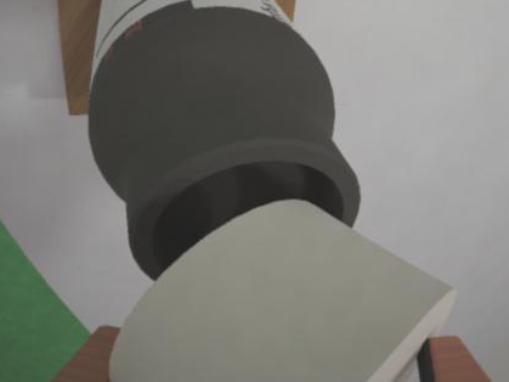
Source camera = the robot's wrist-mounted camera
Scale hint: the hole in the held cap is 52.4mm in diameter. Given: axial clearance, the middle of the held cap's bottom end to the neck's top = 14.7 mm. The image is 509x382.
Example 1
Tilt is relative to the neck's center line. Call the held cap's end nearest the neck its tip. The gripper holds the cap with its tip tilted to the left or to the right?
The tip is tilted to the left.
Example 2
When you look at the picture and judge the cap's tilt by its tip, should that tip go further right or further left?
The tip should go further right.
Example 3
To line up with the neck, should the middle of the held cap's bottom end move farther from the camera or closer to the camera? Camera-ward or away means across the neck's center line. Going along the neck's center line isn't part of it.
Closer
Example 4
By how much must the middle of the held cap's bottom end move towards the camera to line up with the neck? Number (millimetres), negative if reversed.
5
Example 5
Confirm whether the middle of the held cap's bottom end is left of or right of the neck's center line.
Left
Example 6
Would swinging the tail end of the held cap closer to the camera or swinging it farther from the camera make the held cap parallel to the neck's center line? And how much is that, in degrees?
3° closer
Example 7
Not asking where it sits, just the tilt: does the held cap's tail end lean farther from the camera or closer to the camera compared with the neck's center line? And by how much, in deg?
3° farther
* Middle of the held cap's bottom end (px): [232, 315]
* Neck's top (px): [251, 235]
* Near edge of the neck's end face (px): [230, 152]
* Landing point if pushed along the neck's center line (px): [215, 259]
